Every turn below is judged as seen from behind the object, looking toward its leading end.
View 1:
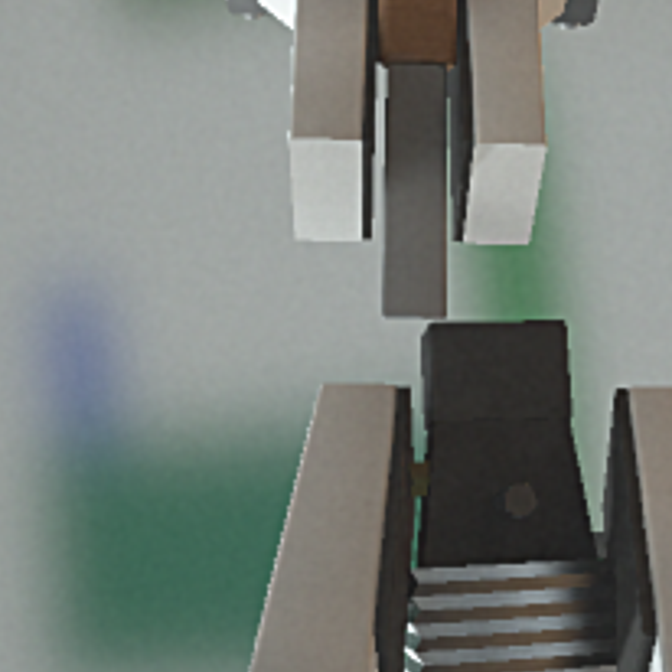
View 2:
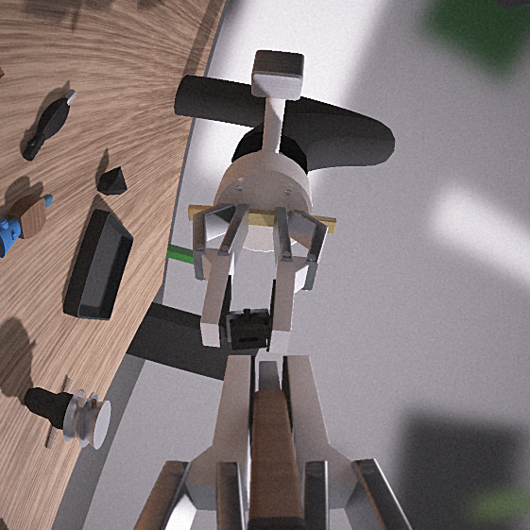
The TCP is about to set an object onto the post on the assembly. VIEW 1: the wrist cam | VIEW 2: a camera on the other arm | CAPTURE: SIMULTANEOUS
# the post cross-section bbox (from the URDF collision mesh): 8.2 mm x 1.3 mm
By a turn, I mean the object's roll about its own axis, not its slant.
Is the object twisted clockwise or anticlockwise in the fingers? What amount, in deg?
Clockwise, 10 deg
